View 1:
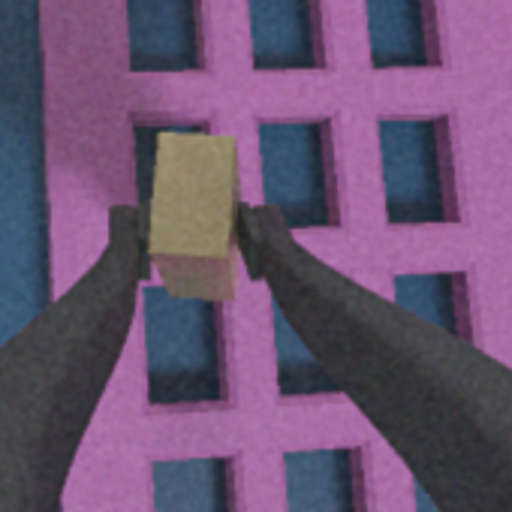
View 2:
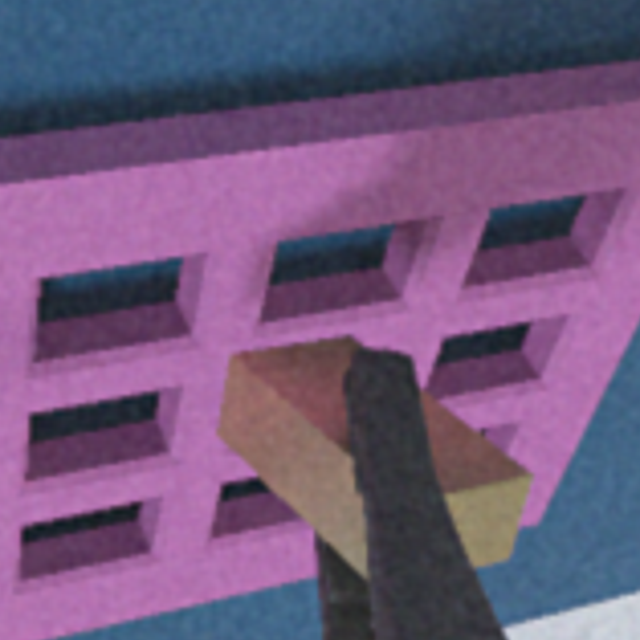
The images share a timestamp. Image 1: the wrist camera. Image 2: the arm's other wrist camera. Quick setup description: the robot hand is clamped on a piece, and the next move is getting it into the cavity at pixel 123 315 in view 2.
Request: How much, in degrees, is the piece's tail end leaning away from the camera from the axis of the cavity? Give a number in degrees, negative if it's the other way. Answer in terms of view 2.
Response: -11

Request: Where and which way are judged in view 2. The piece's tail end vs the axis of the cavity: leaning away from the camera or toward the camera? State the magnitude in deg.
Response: Toward, 11°

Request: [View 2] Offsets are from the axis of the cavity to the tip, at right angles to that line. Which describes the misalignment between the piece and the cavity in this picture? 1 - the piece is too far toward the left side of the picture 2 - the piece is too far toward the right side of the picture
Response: 2

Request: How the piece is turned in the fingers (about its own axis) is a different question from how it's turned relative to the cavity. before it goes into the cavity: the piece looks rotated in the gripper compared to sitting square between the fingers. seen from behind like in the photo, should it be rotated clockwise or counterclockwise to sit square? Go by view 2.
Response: counterclockwise

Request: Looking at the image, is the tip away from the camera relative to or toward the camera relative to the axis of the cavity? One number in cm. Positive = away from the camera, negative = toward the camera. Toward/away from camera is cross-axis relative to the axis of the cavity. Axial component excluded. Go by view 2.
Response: 0.70

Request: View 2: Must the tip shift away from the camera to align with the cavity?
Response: No

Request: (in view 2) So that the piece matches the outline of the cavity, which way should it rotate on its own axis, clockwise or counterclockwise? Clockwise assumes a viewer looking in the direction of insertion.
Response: Counterclockwise

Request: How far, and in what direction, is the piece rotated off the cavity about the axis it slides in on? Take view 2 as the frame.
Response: 9 degrees clockwise
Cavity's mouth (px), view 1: (187, 343)
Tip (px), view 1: (206, 247)
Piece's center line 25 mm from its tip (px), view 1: (194, 202)
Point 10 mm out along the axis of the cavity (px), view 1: (201, 344)
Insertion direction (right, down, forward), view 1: [-0.15, 0.20, 0.97]
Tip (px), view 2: (282, 382)
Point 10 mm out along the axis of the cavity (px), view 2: (153, 382)
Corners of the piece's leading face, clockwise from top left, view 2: (228, 351), (349, 333), (332, 411), (214, 433)
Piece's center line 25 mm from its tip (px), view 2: (430, 508)
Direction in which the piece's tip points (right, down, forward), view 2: [-0.51, -0.47, 0.72]
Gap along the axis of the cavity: 1.22 cm
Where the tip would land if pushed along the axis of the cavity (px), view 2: (241, 303)
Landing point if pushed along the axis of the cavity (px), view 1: (189, 253)
